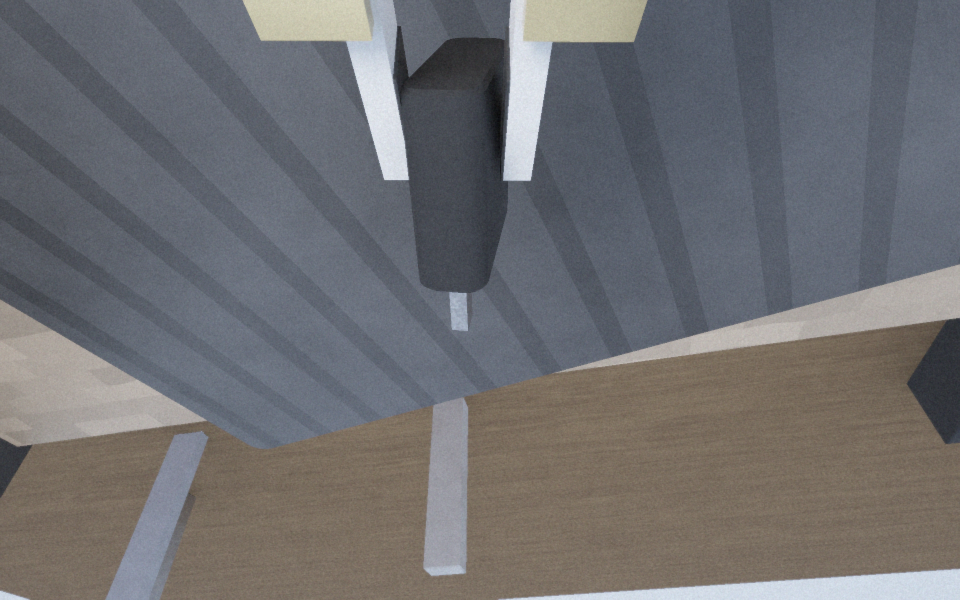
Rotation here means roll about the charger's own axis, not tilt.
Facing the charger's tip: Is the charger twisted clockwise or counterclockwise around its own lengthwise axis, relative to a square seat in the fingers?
Counterclockwise
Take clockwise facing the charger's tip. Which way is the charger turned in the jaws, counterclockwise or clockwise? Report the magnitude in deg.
Counterclockwise, 9 degrees
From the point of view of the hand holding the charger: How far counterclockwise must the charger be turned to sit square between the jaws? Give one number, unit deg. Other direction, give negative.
9
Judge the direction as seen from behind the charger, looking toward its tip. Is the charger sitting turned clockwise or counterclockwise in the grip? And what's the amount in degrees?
Clockwise, 9 degrees
